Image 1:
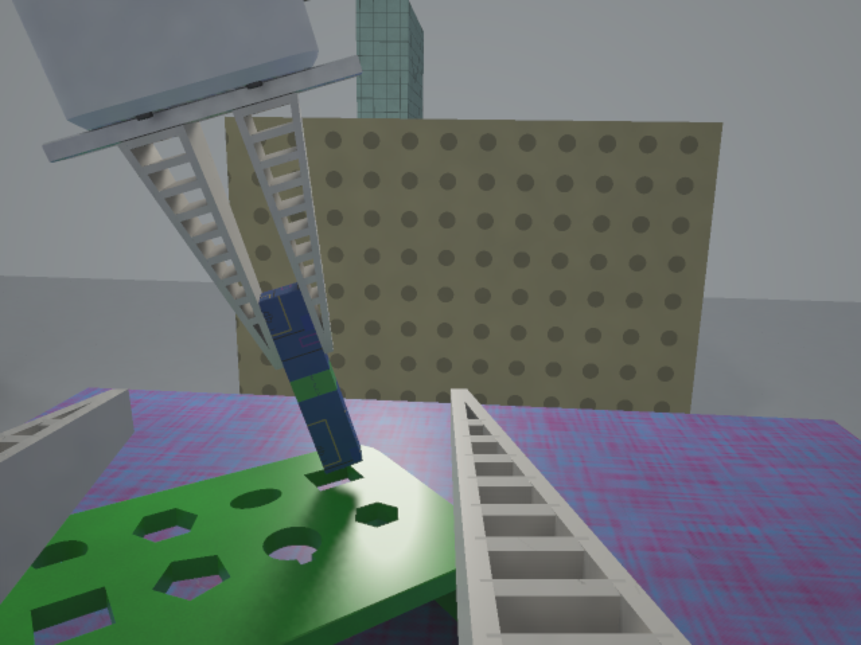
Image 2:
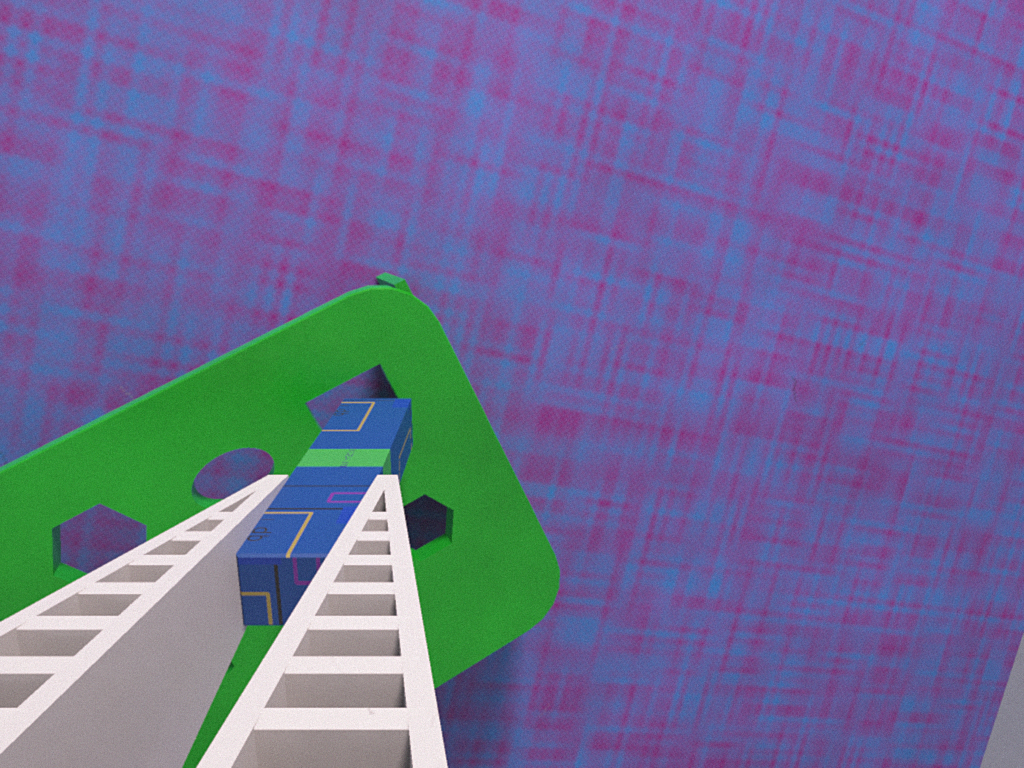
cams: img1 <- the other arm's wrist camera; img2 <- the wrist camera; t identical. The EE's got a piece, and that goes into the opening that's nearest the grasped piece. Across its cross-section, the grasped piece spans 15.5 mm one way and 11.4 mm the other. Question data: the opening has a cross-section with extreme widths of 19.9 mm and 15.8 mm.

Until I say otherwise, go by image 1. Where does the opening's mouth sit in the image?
[334, 476]

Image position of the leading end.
[343, 460]

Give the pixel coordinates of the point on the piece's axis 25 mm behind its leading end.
[324, 408]

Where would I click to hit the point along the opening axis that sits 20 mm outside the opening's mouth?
[333, 430]

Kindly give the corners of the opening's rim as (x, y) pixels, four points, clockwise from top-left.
[303, 474], [347, 462], [365, 477], [320, 490]

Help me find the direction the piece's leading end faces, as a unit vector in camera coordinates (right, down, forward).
[0.26, 0.90, 0.35]

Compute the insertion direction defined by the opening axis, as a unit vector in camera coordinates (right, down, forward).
[-0.02, 0.97, 0.23]

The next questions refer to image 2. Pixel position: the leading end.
[379, 421]

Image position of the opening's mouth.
[358, 411]

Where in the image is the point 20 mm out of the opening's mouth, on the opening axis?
[368, 431]

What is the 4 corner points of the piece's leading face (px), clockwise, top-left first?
[344, 397], [411, 397], [413, 444], [347, 444]

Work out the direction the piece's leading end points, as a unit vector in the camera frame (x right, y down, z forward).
[0.00, -0.27, 0.96]

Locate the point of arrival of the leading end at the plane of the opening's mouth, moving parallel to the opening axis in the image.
[375, 414]

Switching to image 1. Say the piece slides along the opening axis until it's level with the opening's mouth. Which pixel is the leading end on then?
[344, 476]

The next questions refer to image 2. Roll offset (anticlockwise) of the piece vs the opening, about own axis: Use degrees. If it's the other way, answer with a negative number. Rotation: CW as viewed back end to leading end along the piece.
-24.9

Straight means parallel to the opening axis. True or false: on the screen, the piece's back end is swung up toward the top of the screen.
False

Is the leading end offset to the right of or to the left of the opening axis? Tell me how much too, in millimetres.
Right, 4 mm

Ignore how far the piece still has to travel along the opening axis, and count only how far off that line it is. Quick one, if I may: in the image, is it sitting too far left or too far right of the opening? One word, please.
right

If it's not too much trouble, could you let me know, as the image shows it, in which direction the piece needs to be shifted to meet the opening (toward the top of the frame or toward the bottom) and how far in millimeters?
Toward the top of the frame, 1 mm

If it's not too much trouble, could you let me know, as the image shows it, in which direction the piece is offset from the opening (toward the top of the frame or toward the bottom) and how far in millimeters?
Toward the bottom of the frame, 1 mm

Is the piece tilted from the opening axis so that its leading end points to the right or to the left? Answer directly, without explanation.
Right
